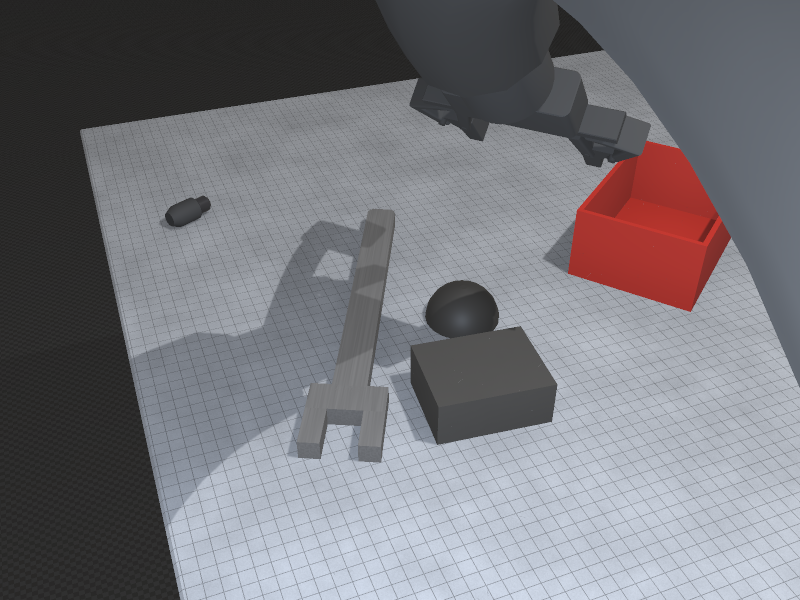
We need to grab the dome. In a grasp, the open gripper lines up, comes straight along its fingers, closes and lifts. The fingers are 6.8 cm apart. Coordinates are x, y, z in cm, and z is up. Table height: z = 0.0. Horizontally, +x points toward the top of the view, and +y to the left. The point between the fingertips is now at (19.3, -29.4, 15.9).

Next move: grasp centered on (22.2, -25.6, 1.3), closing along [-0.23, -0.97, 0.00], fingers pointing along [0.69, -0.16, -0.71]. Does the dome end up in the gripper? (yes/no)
yes
